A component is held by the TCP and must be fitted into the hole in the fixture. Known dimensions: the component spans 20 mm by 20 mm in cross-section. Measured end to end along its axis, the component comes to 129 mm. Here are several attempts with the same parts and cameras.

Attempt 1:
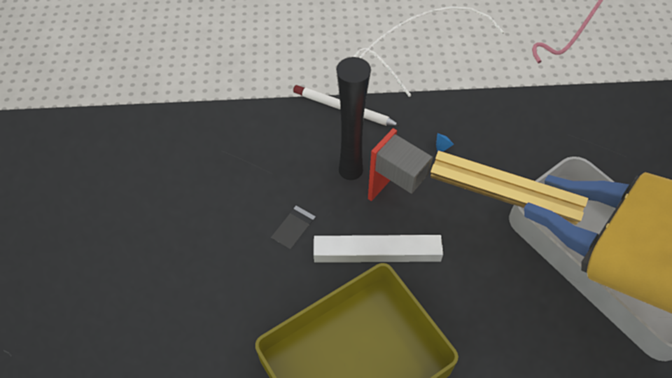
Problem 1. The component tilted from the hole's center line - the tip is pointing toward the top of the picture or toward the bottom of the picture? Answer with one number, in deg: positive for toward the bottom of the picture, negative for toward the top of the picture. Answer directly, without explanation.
13.6

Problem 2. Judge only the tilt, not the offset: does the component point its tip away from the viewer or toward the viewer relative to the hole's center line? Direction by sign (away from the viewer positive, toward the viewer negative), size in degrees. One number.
-8.2

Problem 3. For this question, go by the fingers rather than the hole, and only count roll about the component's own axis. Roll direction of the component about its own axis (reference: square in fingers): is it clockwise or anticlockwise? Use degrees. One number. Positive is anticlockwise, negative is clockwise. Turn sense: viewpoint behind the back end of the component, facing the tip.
21.0
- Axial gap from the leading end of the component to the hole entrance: 3.6 mm

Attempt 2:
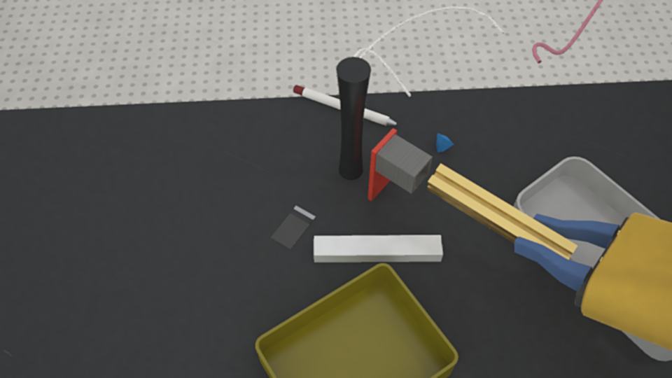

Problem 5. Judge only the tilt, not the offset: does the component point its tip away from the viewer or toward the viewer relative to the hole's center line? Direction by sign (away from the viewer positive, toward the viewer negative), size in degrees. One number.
-3.1

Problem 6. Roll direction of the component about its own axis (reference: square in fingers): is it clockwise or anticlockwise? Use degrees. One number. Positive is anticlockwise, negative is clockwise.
24.2
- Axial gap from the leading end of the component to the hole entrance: 10.4 mm

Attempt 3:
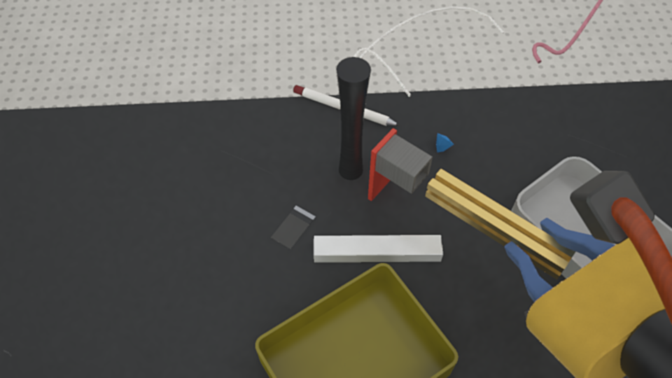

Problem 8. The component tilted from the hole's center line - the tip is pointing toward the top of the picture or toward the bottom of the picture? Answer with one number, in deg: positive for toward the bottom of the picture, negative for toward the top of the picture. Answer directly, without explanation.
0.0

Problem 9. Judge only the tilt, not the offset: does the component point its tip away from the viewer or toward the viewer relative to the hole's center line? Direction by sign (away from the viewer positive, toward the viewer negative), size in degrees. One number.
0.1

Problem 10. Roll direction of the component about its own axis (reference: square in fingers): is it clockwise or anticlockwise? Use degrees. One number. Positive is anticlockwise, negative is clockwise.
-13.8
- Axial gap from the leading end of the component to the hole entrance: 11.9 mm

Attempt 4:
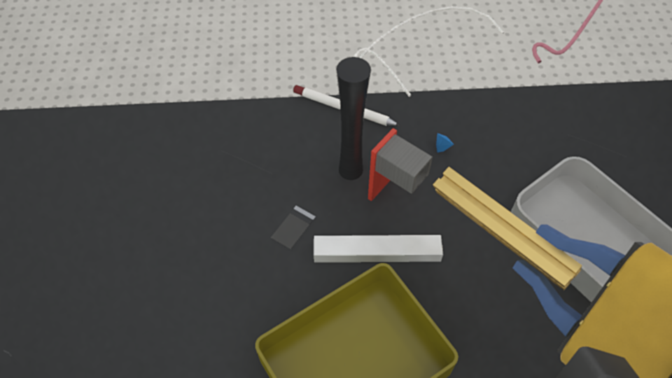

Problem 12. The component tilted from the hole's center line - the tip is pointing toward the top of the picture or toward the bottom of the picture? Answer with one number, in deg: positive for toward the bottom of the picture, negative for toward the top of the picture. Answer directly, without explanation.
-5.2

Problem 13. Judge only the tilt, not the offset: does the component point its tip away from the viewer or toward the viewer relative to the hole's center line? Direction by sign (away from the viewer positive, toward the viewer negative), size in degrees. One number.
7.1

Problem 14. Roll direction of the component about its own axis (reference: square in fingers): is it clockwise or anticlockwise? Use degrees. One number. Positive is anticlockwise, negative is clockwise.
-27.3
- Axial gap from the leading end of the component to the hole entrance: 21.4 mm

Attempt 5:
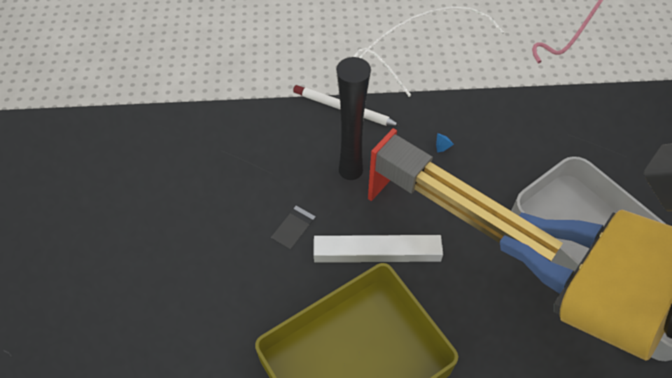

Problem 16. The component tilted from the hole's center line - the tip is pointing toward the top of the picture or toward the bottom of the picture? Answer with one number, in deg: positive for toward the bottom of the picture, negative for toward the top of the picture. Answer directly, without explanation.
0.0

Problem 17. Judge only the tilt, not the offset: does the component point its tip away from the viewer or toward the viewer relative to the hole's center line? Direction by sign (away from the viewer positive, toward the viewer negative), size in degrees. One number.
0.0

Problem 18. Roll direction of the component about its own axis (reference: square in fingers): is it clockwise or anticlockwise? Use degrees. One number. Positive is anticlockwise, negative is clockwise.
0.0
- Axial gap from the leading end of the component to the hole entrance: 0.2 mm

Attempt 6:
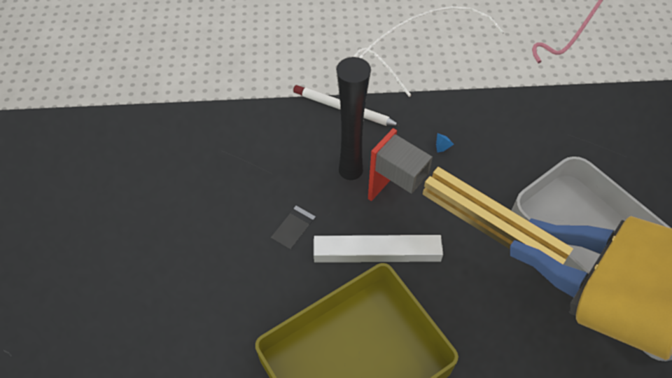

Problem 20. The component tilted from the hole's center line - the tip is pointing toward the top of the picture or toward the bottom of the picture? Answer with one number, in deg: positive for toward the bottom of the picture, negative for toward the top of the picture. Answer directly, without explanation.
0.2

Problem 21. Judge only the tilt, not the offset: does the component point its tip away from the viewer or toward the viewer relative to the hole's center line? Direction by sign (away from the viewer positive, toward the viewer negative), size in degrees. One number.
0.3

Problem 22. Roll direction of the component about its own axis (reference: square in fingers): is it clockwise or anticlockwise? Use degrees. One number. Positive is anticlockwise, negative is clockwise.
8.0
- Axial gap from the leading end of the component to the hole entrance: 9.0 mm

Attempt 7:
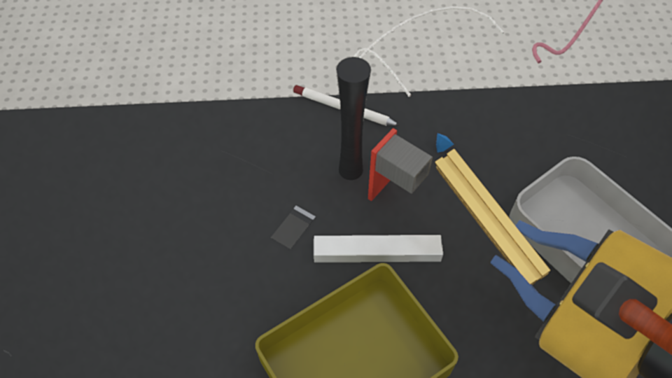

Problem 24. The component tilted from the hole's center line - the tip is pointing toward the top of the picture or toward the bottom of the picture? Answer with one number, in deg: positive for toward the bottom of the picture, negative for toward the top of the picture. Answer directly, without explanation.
-20.0

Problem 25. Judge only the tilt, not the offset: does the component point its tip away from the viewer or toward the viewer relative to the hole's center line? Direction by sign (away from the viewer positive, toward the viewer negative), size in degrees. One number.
5.6

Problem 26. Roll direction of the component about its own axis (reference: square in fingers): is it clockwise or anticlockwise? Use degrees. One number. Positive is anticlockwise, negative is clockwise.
-9.4
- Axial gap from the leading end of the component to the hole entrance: 8.5 mm

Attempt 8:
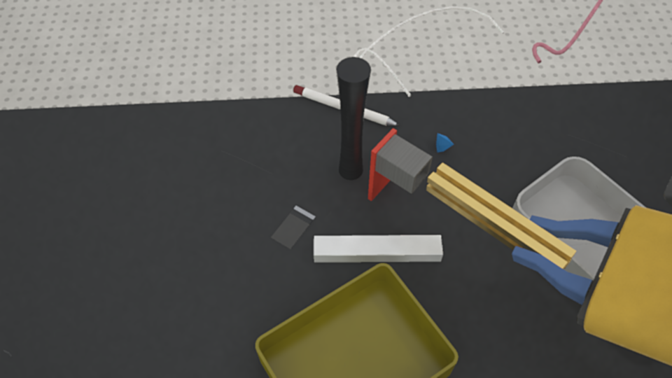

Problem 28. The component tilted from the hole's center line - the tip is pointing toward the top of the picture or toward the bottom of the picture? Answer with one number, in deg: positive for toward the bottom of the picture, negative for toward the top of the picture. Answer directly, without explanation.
-2.2

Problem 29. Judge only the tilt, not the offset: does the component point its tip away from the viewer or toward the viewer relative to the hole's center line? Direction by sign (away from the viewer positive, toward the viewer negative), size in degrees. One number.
4.6

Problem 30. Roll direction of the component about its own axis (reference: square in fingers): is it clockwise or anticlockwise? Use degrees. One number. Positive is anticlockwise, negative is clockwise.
-5.0
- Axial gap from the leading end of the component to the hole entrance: 11.8 mm
